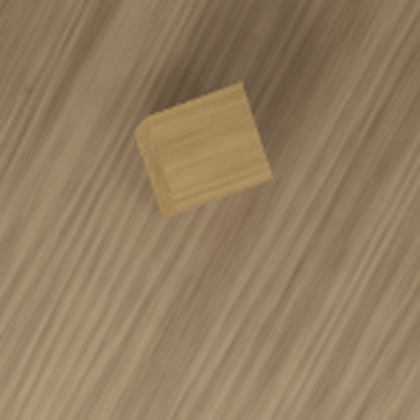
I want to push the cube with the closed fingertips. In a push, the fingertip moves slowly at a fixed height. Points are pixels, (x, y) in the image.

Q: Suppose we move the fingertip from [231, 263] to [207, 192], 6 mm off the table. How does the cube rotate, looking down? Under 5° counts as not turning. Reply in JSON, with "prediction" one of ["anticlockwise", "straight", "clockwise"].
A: {"prediction": "straight"}
